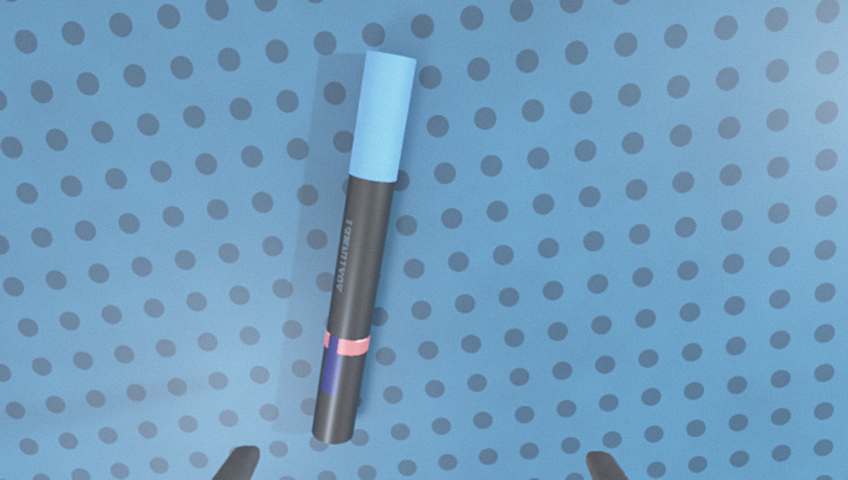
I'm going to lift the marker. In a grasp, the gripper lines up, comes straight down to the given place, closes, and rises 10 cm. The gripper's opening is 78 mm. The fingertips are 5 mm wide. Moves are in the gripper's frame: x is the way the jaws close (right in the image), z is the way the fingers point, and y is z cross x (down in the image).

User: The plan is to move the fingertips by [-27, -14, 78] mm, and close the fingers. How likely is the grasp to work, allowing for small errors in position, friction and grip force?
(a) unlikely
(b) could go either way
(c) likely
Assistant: c
